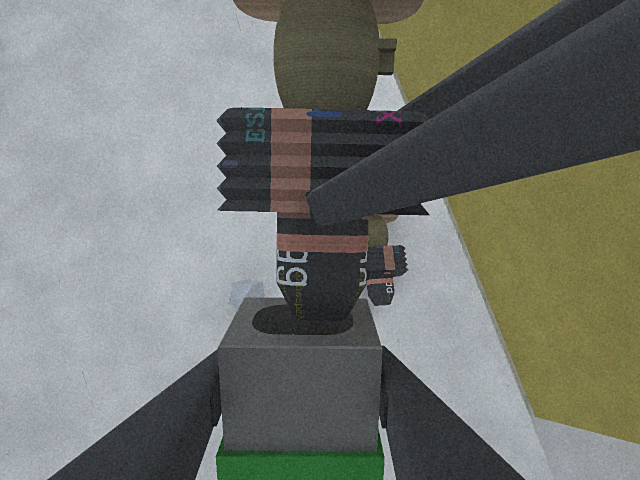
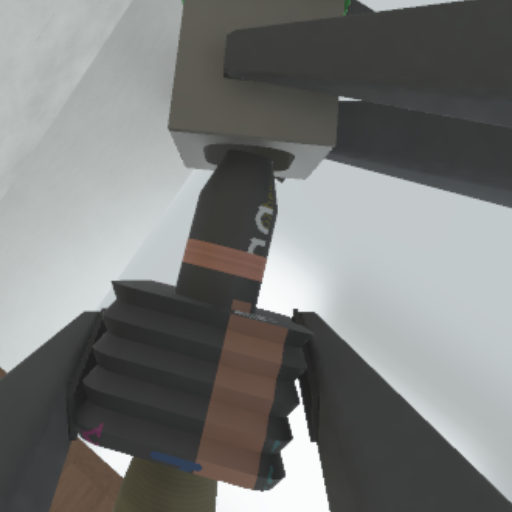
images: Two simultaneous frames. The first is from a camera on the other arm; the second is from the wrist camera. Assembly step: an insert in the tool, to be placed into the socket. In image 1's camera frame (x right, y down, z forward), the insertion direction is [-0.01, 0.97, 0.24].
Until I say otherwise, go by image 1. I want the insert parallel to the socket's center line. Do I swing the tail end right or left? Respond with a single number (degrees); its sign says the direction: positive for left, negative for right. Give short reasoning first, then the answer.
Tip at (320, 315)
50 mm back along its center line: (325, 102)
If it were straight, that would be at (322, 96)
The difference has a component of 3.7 px right
At about 4.54 px/mm, that's 3.7 / 4.54 = 0.8 mm
Its tail end leans asin(0.8 / 50) = 1° that way, so its tip points left
=> +1
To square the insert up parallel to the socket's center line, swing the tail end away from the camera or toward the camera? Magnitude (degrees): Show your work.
If it were straight, the insert would be seen about 65° from end-on
It's seen about 73° from end-on
Its tail end leans 73 - 65 = 8° away from the camera, so its tip points toward the camera
=> 8° toward
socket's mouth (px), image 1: (303, 318)
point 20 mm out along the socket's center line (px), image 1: (302, 238)
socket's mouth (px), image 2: (247, 159)
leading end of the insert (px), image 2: (249, 160)
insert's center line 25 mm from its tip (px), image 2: (215, 300)
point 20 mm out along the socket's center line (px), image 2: (237, 268)
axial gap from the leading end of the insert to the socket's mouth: 1.0 mm
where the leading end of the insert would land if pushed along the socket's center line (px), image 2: (249, 154)
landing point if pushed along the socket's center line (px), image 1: (320, 319)
